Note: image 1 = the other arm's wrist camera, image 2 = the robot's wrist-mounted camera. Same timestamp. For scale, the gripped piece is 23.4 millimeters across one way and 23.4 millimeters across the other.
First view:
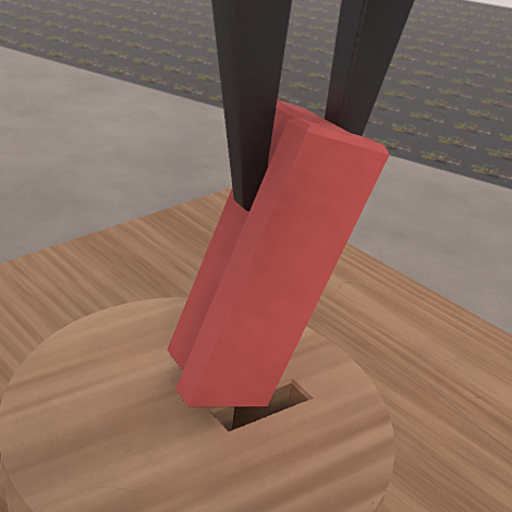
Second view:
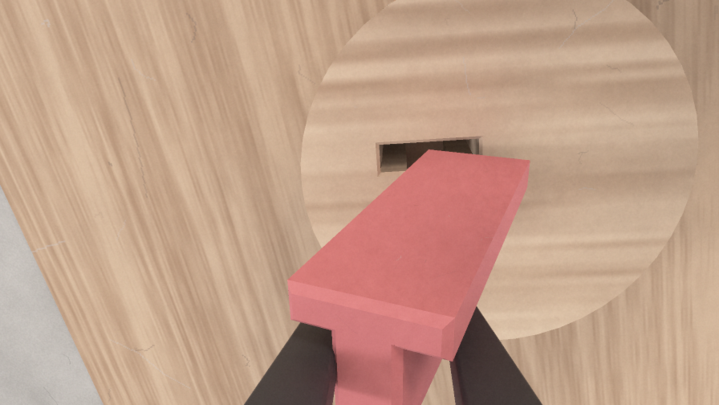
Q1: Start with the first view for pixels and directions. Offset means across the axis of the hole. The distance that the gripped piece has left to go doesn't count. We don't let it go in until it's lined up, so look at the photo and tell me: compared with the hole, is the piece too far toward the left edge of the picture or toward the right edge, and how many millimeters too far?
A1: Toward the left edge, 10 mm
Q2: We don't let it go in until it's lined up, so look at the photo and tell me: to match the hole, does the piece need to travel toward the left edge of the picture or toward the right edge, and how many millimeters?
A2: Toward the right edge, 10 mm
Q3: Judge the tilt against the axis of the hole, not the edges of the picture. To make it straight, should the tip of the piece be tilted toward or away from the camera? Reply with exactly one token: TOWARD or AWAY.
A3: AWAY
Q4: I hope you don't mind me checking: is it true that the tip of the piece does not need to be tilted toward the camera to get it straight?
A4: Yes
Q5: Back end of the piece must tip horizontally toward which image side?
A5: Left
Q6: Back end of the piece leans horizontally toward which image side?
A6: Right
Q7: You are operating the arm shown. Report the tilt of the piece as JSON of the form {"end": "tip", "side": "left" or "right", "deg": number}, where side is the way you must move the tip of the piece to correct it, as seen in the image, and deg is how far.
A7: {"end": "tip", "side": "right", "deg": 16.0}
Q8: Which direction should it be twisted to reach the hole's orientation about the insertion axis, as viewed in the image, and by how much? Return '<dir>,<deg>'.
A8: counterclockwise,3.8
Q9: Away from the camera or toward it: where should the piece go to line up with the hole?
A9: Away from it
